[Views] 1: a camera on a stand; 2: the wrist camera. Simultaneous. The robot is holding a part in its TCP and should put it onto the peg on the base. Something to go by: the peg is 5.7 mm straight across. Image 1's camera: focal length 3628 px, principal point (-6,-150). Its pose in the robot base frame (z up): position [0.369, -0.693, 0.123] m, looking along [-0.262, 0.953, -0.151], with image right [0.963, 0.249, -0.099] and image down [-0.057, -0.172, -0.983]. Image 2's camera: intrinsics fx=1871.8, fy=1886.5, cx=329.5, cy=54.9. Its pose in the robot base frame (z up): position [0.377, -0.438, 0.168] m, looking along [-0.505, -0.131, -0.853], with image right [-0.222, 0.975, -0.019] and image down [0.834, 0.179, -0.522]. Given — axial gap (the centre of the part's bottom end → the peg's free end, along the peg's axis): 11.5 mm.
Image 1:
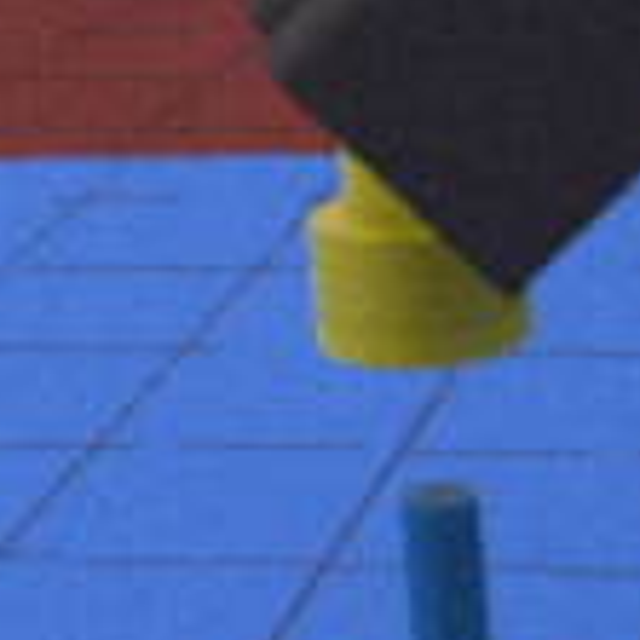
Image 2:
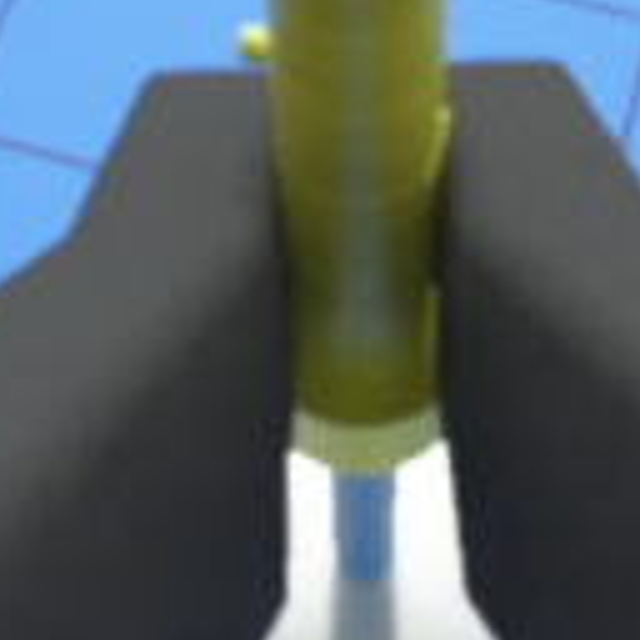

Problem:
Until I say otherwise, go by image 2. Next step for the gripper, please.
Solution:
It's lined up and straight, so guide it straight on.

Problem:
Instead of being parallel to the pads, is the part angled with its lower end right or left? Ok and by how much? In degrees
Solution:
0 degrees

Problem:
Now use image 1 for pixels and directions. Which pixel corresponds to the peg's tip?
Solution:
(438,495)

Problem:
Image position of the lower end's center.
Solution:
(425,339)

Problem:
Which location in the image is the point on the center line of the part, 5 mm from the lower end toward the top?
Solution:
(419,270)

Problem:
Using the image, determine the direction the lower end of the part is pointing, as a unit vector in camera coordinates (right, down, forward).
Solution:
[0.10, 0.98, 0.15]

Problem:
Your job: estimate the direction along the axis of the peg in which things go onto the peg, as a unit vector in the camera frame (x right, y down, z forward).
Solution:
[0.10, 0.98, 0.15]

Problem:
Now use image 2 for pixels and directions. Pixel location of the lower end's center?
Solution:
(362,369)

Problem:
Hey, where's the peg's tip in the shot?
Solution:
(362,429)

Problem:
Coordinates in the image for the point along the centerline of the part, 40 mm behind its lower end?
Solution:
(358,65)

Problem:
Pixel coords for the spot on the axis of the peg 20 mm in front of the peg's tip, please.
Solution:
(361,319)

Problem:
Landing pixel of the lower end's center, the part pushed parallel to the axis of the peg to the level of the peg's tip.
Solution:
(362,429)

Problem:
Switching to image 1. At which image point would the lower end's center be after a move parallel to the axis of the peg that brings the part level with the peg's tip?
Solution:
(438,495)
